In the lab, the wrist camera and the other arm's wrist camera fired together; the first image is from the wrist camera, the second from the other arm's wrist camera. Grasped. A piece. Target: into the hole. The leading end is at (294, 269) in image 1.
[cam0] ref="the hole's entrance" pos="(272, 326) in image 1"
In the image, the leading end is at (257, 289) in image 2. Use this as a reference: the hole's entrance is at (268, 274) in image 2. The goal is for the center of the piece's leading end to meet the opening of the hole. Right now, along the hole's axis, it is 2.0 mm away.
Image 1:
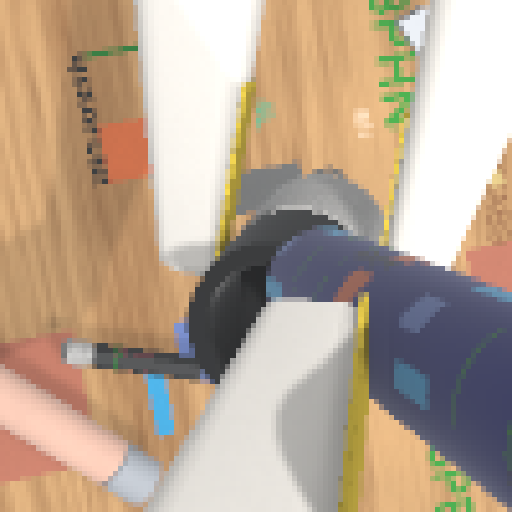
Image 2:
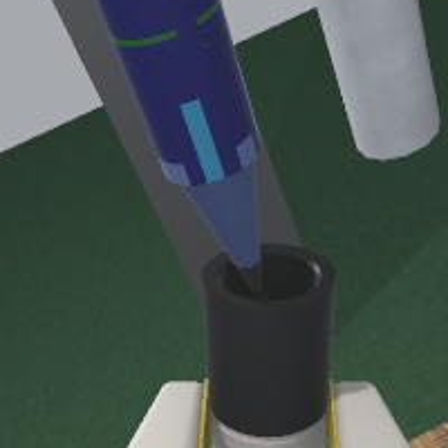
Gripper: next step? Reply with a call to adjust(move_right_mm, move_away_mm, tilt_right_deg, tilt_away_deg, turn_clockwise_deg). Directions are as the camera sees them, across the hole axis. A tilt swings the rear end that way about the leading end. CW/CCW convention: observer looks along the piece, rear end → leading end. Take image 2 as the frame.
adjust(1.8, 8.3, 15, 9, 0)
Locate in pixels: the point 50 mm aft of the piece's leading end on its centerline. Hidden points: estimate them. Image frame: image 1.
(374, 314)
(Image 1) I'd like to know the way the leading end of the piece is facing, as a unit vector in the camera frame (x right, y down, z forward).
[-0.25, -0.16, 0.96]
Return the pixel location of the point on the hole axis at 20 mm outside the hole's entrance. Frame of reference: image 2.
(268, 149)
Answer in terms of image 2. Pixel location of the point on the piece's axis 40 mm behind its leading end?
(164, 16)
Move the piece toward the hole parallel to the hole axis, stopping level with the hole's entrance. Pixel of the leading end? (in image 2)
(257, 300)
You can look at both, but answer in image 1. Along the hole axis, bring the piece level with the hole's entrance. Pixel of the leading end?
(296, 265)
